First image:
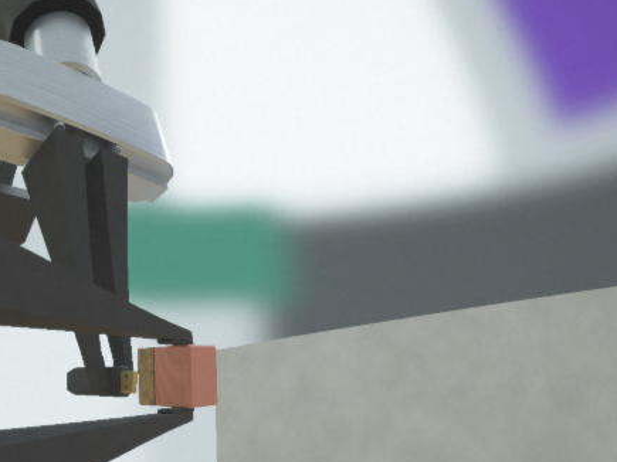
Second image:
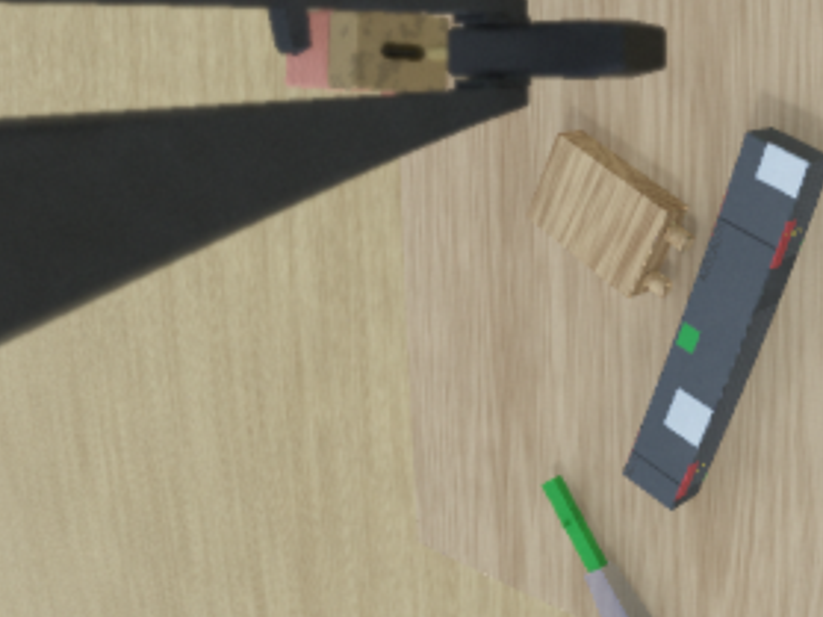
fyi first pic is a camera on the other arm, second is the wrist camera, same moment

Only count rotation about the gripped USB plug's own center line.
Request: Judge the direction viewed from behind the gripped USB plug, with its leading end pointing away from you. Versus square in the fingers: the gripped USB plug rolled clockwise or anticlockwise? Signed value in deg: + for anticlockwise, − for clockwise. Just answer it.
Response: -1

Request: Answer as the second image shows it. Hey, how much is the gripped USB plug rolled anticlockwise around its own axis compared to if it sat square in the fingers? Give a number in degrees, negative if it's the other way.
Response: -1
